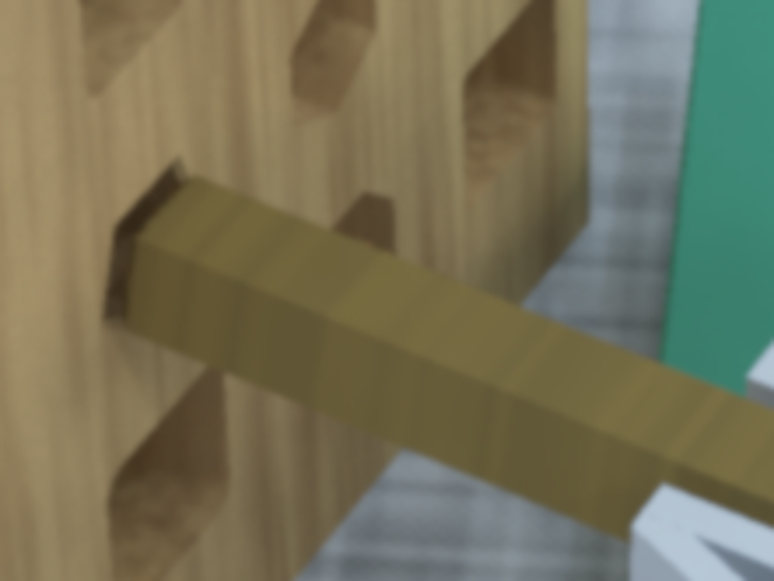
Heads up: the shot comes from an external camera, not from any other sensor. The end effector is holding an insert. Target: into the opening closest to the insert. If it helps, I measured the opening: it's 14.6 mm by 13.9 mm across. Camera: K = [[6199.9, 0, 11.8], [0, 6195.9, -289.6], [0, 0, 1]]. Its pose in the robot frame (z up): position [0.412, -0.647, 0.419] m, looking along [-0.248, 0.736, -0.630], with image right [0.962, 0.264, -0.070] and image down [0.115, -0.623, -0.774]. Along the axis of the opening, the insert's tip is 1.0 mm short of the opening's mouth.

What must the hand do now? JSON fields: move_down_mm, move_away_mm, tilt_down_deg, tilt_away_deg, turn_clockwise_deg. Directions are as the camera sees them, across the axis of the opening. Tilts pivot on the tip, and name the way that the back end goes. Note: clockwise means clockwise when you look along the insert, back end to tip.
{"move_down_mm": -0.1, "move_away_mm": 0.0, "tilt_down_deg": 0, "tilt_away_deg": 0, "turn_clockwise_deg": 0}
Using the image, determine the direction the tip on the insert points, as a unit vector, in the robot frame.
[-0.95, 0.32, 0.00]
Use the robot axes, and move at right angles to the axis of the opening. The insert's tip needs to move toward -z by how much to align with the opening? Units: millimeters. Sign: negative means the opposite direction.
0.0
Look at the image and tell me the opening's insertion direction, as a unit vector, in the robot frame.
[-0.95, 0.32, 0.00]
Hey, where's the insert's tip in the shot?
x=160, y=254
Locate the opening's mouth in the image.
x=151, y=249
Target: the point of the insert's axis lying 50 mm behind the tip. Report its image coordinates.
x=687, y=473
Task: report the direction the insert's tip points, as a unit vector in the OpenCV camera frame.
[-0.83, -0.31, 0.47]
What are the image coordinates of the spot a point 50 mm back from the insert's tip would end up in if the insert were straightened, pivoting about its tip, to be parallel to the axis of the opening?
x=687, y=473
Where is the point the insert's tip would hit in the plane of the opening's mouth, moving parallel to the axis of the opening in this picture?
x=150, y=250
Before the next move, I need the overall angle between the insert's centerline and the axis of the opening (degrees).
0°
